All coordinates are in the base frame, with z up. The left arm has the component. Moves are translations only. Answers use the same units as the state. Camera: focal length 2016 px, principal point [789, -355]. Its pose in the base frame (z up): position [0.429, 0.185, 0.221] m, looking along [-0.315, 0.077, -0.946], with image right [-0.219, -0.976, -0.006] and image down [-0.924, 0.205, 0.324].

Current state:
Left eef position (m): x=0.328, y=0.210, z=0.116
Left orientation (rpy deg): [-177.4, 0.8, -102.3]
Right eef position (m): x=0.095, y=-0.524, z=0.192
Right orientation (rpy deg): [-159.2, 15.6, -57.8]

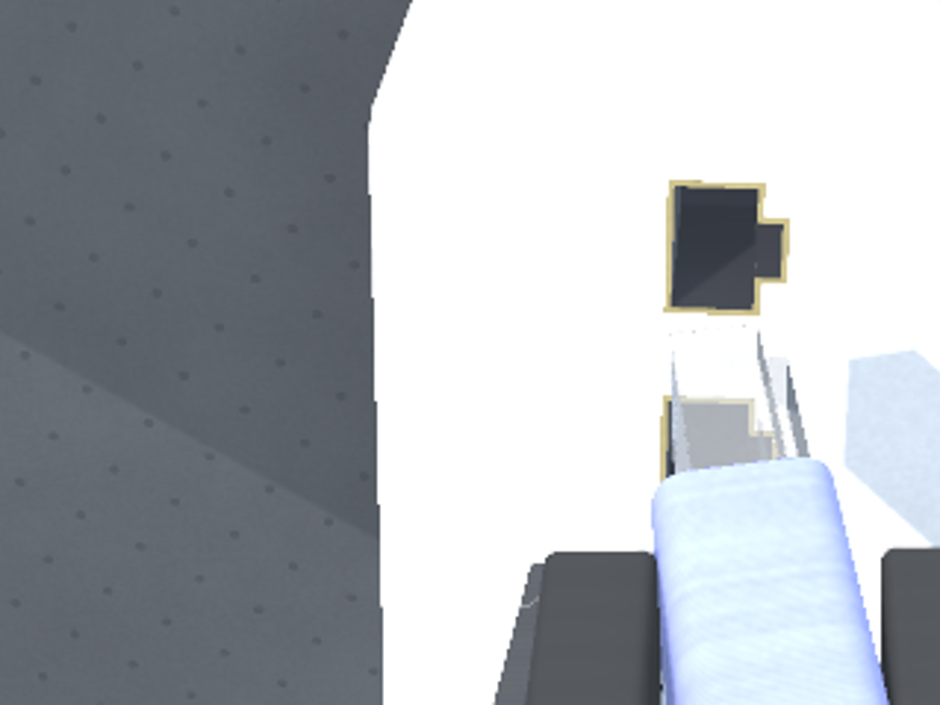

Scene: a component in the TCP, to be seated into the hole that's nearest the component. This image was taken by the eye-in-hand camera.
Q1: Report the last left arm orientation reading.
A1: [-177.4, 0.8, -102.3]
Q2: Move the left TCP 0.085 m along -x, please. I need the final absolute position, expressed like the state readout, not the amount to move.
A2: x=0.243, y=0.210, z=0.116
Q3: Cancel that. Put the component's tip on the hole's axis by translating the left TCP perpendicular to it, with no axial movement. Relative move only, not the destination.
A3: x=0.000, y=0.001, z=0.000
